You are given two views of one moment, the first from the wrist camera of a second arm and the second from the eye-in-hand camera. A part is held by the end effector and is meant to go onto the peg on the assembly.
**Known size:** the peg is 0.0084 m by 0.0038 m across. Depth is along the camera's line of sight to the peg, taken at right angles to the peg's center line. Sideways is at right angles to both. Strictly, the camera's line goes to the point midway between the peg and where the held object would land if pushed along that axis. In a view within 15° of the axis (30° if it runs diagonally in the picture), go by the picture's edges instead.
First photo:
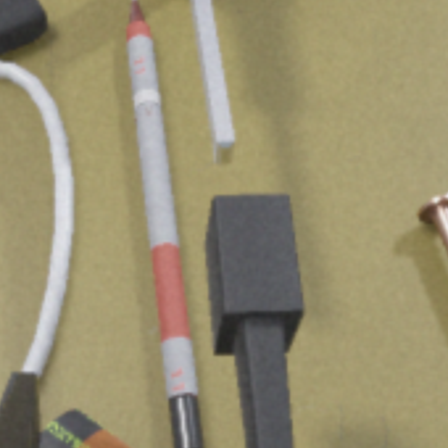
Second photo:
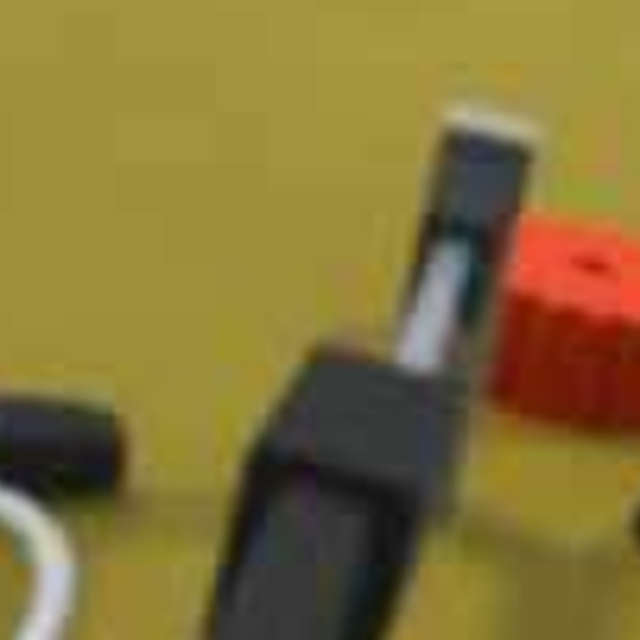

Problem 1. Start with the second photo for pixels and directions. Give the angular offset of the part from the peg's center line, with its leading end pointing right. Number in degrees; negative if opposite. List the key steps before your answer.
Leading end at (368, 454)
30 mm back along its center line: (295, 597)
If it were straight, that would be at (315, 597)
The difference has a component of 18.8 px left
At about 12.58 px/mm, that's 18.8 / 12.58 = 1.5 mm
Its rear end leans asin(1.5 / 30) = 3° that way, so its leading end points right
Final answer: 3
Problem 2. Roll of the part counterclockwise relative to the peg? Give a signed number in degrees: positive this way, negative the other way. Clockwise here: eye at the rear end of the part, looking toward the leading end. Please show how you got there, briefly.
Across its leading end, its midline runs from (289, 431) to (446, 477)
Matched to the peg, that would run from (288, 435) to (446, 473)
So it's rolled about 3° clockwise
Final answer: -3
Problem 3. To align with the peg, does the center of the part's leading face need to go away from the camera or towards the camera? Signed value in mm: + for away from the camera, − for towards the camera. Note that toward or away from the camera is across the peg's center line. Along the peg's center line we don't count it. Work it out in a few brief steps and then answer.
The second photo: leading end at (368, 454), peg at (378, 472)
The first photo: leading end at (245, 220), peg at (225, 155)
Let g be the gap along the axis, d the offset away from the second photo's camera, and s the offset to the right in the second photo
s ≈ -1.6 mm
In the second photo it looks -1.3 mm out along the axis: 0.41 g + 0.91 d + 0.01 s = -1.3
In the first photo it looks 13.0 mm out along the axis: 0.82 g + 0.55 d + 0.15 s = 13.0
Solving: g = 24.5 mm, d = -12.4 mm
Final answer: 12.4
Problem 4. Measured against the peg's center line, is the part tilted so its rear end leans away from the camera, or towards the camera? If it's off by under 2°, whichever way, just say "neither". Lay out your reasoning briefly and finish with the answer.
Leading end at (368, 454)
30 mm back along its center line: (295, 597)
If it were straight, that would be at (315, 597)
The difference has a component of 7.0 px away from the camera
At about 11.0 px/mm, that's 7.0 / 11.0 = 0.6 mm
Its rear end leans asin(0.6 / 30) = 1° that way, so its leading end points towards the camera
Final answer: neither
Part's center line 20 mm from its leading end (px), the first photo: (255, 311)
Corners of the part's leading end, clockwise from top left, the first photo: (212, 193), (290, 192), (275, 243), (203, 245)
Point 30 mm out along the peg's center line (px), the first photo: (244, 274)
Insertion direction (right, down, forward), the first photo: [-0.13, -0.87, 0.48]
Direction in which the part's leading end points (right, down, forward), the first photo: [-0.07, -0.88, 0.47]
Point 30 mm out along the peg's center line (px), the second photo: (334, 599)
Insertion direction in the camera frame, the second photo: [0.00, -0.38, 0.93]
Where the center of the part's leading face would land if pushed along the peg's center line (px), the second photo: (402, 362)
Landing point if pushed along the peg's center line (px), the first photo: (228, 120)
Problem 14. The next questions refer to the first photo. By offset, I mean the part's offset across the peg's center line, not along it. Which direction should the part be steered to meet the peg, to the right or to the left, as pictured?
It should be steered to the left.
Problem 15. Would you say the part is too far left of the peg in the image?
No
